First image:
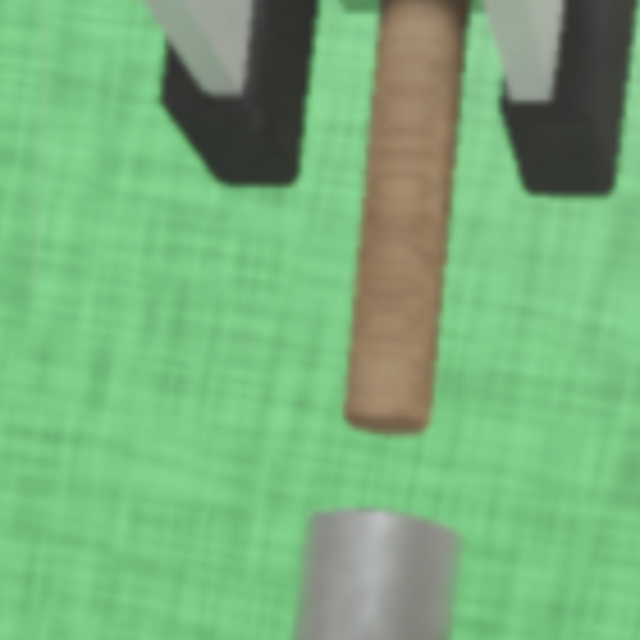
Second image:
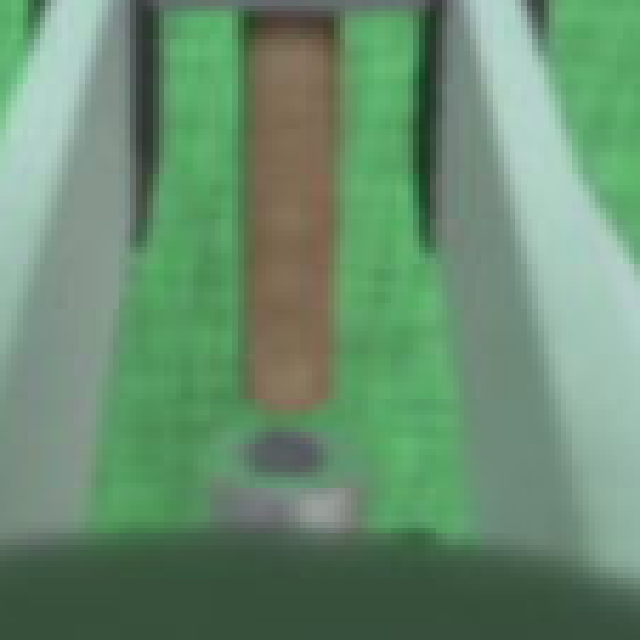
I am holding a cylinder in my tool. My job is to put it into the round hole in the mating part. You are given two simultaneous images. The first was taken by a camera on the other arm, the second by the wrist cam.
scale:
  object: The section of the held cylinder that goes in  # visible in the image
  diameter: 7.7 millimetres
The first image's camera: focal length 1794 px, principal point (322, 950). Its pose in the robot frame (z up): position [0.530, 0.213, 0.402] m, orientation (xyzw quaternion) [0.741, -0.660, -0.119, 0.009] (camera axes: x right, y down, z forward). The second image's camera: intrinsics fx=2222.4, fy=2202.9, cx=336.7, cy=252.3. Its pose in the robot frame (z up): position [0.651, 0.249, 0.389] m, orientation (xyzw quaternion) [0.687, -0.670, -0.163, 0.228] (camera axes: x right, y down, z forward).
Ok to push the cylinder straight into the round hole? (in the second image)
No. Tilt the cylinder's back end 6° to the far side, pivoting on its leading end. Shift the cylinder 0.41 cm to the far side. Then push it straight in.
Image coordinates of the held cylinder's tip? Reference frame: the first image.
(386, 429)
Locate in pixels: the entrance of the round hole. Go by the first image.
(385, 526)
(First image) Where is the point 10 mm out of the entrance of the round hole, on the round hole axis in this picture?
(399, 413)
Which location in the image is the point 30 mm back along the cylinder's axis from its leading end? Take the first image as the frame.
(419, 65)
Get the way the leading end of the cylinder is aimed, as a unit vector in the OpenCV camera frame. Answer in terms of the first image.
[-0.09, 0.99, 0.13]
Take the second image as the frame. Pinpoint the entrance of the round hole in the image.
(283, 452)
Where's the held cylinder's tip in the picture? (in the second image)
(284, 395)
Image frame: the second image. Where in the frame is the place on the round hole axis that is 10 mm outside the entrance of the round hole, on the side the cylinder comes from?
(286, 345)
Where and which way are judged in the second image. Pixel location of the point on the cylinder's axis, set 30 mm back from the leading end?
(289, 59)
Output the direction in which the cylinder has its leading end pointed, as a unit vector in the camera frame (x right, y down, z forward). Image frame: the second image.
[-0.02, 0.88, 0.48]
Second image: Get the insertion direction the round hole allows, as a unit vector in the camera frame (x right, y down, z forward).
[-0.03, 0.92, 0.38]
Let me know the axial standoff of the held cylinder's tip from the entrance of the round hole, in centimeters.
0.74 cm
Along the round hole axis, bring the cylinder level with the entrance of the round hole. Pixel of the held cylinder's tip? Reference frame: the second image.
(281, 475)
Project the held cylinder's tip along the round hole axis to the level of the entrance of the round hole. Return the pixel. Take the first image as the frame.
(375, 515)
